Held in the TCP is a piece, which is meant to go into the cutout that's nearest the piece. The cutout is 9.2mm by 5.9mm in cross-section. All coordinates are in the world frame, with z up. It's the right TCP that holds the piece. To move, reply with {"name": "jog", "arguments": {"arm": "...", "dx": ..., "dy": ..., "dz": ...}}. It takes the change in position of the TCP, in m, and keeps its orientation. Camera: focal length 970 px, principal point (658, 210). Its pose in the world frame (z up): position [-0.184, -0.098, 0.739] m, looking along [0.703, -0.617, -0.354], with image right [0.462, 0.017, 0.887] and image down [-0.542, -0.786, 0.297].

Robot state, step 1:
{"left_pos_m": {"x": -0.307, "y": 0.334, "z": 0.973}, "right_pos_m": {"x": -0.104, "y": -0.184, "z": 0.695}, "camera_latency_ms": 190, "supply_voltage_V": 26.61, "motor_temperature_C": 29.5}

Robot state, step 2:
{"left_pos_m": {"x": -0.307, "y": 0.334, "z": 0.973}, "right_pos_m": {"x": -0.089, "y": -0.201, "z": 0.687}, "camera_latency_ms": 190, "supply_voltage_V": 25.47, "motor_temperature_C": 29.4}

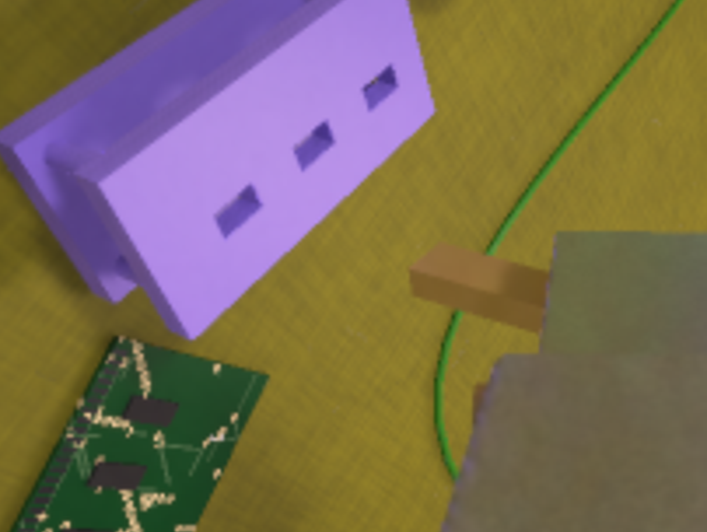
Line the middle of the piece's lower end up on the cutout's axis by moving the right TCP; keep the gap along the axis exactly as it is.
{"name": "jog", "arguments": {"arm": "right", "dx": 0.001, "dy": -0.006, "dz": 0.000}}

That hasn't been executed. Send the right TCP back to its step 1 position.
{"name": "jog", "arguments": {"arm": "right", "dx": -0.015, "dy": 0.017, "dz": 0.008}}

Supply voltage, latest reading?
25.47 V

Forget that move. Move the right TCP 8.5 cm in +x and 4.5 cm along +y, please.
{"name": "jog", "arguments": {"arm": "right", "dx": 0.085, "dy": 0.045, "dz": 0.000}}
